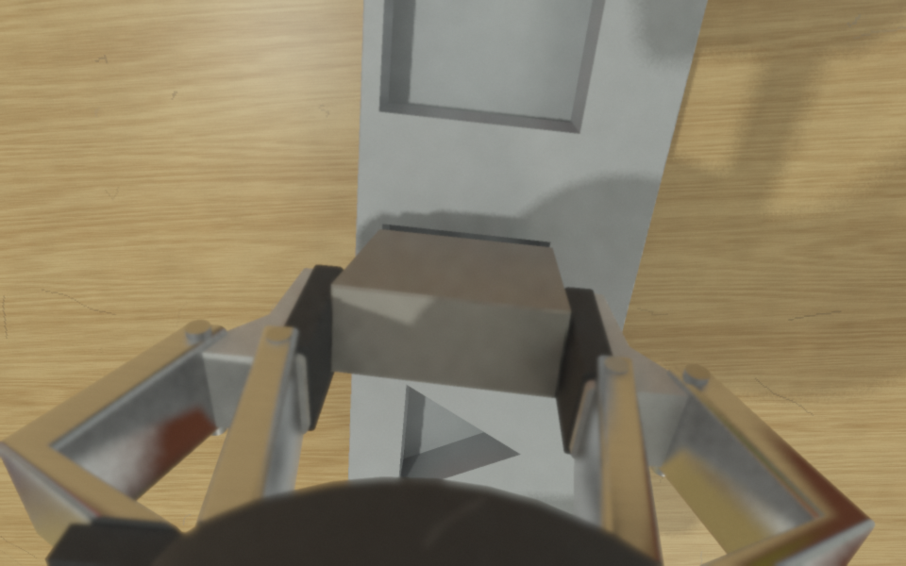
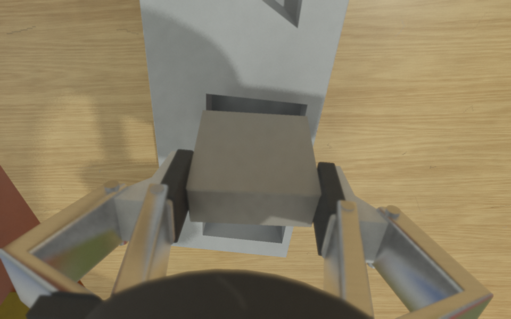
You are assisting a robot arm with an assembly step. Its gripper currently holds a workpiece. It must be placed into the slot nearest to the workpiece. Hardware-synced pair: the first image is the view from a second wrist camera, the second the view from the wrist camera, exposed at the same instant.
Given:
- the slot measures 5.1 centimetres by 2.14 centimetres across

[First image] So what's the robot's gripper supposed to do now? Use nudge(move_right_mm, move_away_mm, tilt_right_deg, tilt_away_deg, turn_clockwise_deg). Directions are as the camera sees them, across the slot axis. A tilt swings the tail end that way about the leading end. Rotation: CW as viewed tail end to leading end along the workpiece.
nudge(0.1, 1.7, 3, 6, 1)
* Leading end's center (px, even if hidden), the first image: (462, 271)
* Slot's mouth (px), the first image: (462, 265)
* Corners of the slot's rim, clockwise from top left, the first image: (382, 223), (550, 242), (539, 304), (379, 287)
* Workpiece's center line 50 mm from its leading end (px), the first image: (445, 342)
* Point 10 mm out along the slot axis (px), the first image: (462, 278)
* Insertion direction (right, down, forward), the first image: [0.04, -0.42, 0.91]
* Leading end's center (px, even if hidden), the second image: (253, 129)
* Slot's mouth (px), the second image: (254, 117)
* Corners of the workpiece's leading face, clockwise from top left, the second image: (204, 110), (305, 116), (299, 146), (205, 141)
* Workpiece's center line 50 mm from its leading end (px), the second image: (252, 208)
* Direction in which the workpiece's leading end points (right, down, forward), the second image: [0.01, -0.69, 0.72]
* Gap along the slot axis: 8.6 mm
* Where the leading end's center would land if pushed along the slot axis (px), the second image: (254, 120)
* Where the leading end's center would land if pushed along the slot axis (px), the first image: (462, 260)
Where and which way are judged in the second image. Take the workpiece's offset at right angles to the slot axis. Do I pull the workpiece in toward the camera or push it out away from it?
Pull it in toward the camera, 1.7 mm.
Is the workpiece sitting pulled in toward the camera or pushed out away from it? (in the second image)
Pushed out away from the camera, 1.7 mm.
